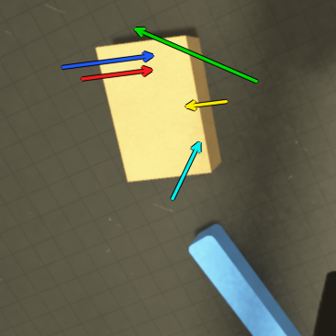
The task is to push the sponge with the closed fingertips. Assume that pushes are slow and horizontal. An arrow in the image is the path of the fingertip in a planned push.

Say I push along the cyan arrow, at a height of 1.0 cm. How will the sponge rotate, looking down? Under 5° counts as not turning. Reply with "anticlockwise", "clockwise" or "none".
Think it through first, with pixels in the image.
The push goes from (172, 198) to (199, 143).
In the image, it goes mostly up.
The center of mass is at (163, 109).
The push's line passes right of the center of mass.
Pushing up, right of the center of mass, turns it counterclockwise.
Answer: anticlockwise
